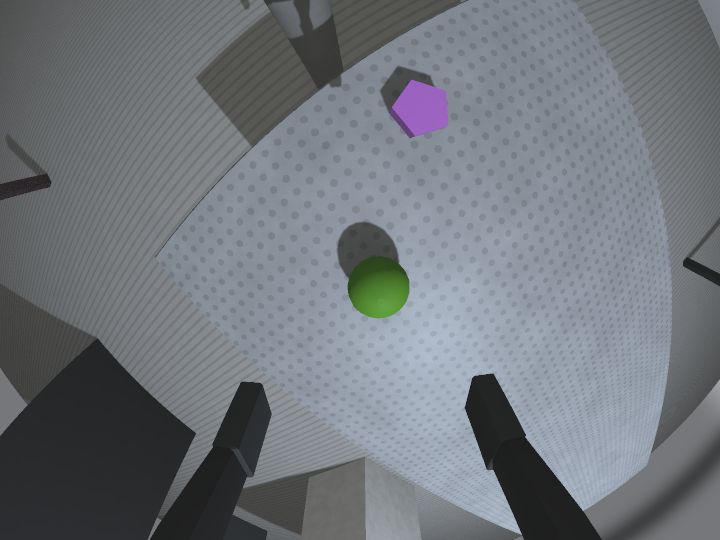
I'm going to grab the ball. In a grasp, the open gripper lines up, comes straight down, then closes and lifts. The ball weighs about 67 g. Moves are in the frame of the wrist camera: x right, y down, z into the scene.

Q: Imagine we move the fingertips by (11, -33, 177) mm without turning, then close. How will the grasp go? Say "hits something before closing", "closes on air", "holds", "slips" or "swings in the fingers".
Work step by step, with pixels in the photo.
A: Open fingertips: (334, 288) and (415, 285)
Their height above the table: 32 mm
Way in: clear.
The fingers overlap it by 27 mm from their tips.
Width at the pads: 59 mm
Once gripped, the pads press on it about 10° from head-on.
Weight: about 67 g
Center of mass: (378, 287), 1 mm horizontally from the middle of where it's gripped
The pads can hold that.
Answer: holds

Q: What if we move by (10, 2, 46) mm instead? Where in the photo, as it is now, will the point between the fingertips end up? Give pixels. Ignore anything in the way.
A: (385, 367)

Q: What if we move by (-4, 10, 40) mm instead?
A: (357, 384)

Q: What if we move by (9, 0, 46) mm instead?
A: (383, 363)

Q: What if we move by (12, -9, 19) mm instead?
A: (394, 364)

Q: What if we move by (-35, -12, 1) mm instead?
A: (274, 368)

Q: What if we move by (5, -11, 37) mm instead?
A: (375, 348)

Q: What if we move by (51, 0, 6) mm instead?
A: (488, 387)

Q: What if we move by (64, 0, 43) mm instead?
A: (482, 360)
